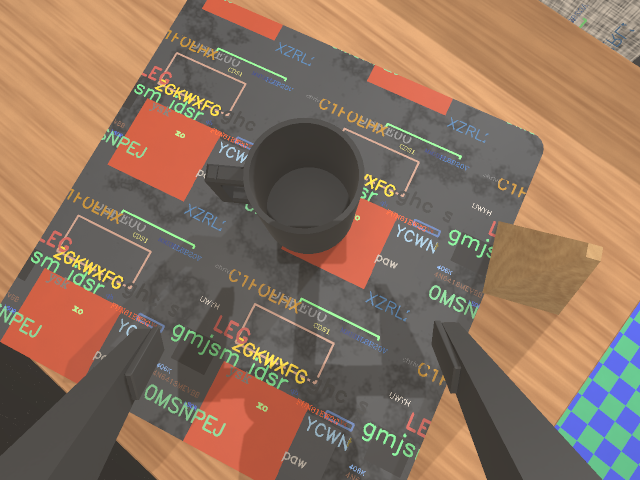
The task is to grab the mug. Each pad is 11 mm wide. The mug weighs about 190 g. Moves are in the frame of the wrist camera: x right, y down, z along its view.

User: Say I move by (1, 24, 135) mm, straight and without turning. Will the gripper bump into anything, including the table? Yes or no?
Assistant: No

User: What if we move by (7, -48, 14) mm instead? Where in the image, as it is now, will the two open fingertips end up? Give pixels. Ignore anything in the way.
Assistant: (192, 211) and (440, 206)

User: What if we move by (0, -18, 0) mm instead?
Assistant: (163, 290) and (433, 284)

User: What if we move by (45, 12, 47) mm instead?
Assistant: (292, 339) and (498, 335)

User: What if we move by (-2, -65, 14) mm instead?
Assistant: (169, 169) and (416, 164)

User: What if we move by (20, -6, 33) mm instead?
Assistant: (234, 307) and (455, 302)

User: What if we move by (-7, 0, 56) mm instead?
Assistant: (191, 311) and (388, 307)

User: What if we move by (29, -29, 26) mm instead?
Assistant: (251, 257) and (482, 252)

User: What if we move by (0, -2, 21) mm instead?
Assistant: (181, 321) and (418, 316)
